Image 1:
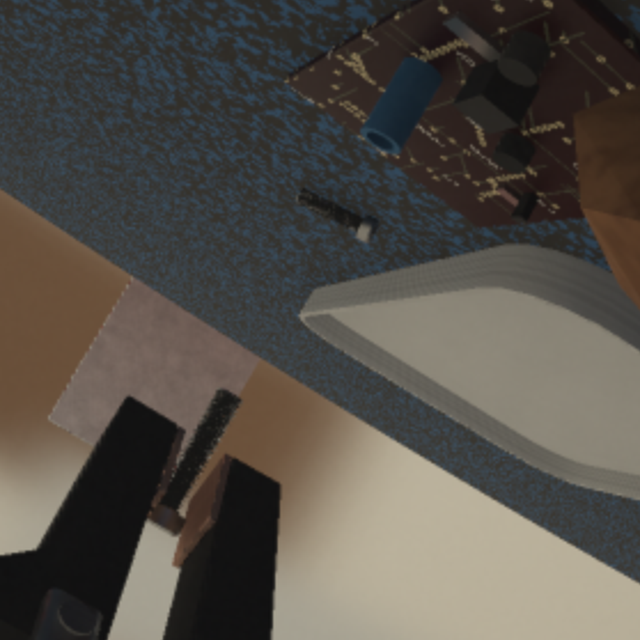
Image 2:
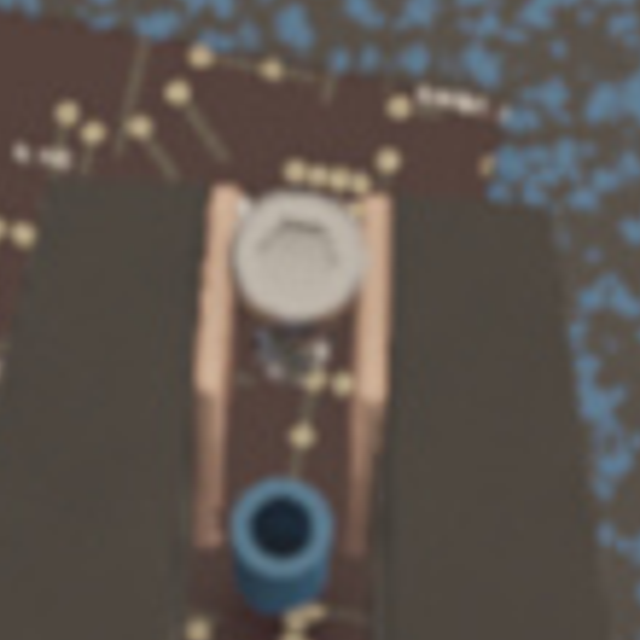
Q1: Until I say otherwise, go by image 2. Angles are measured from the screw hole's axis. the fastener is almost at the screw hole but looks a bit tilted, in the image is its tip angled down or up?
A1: its tip is angled up.
